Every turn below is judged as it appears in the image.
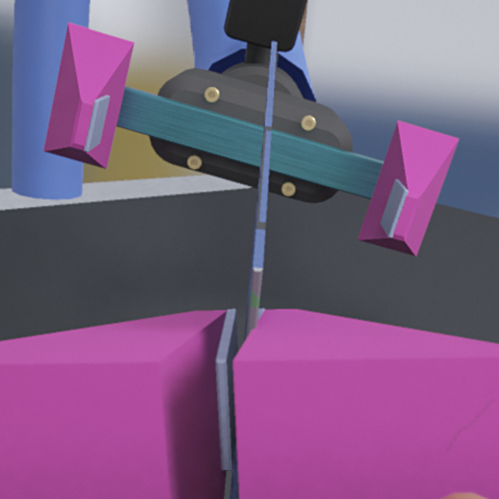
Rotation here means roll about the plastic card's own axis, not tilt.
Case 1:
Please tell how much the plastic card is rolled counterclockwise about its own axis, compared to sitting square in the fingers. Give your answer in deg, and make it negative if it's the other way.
-7
